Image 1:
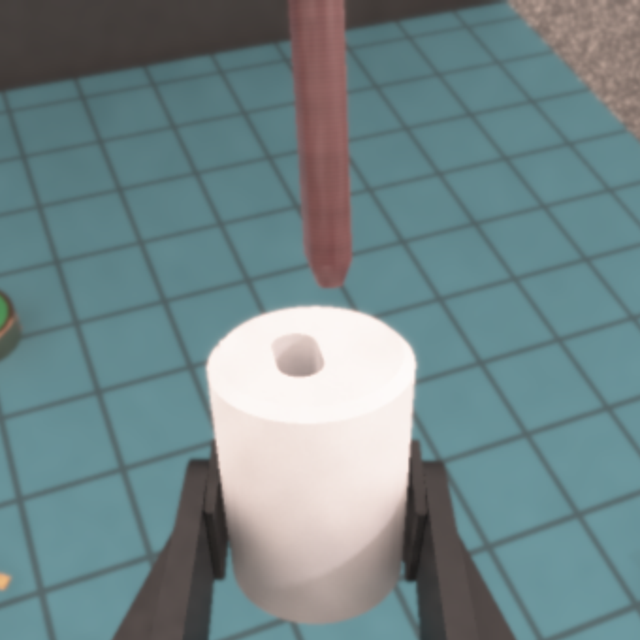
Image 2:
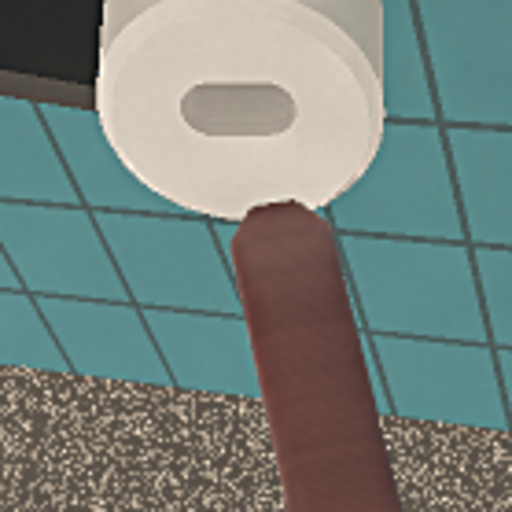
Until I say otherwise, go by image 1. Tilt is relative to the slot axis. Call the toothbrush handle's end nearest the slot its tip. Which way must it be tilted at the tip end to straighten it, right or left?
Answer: left

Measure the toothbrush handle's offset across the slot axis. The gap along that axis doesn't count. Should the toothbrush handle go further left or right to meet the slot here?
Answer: left

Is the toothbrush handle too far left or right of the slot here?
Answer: right

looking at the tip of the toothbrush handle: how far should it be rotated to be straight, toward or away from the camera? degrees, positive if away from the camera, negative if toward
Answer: +11°

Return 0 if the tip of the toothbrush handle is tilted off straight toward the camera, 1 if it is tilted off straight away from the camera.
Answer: 0

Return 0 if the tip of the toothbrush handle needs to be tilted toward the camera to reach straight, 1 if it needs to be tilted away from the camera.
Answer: 1

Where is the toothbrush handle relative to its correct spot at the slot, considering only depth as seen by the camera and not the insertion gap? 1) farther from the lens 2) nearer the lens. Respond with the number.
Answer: 1
